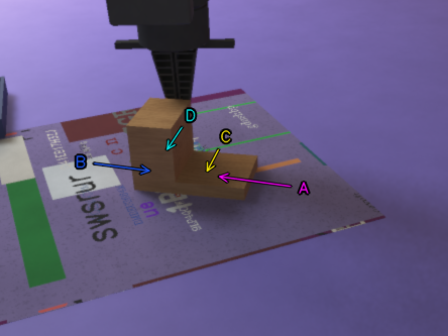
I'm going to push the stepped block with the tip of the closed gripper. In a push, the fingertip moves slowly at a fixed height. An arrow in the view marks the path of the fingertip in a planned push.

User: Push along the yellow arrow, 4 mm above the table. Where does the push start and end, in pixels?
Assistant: From (218, 149) to (207, 171)

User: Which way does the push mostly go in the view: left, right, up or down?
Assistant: down

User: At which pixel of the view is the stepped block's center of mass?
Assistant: (175, 151)

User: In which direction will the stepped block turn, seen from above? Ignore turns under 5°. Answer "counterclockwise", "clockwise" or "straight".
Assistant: clockwise
